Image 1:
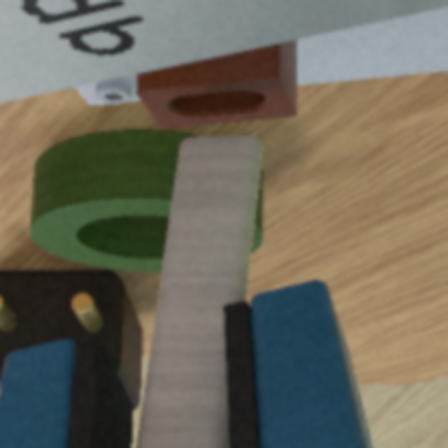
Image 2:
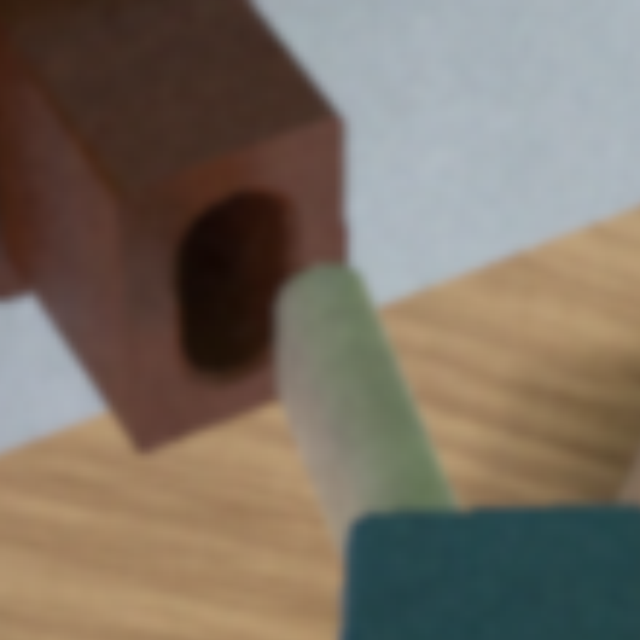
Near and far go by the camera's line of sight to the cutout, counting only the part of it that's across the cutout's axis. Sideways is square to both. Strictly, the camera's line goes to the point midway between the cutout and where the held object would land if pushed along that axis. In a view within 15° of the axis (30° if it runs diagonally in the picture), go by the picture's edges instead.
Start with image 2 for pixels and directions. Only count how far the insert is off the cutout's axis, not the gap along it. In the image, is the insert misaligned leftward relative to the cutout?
No

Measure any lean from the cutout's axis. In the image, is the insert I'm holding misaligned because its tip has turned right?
Yes
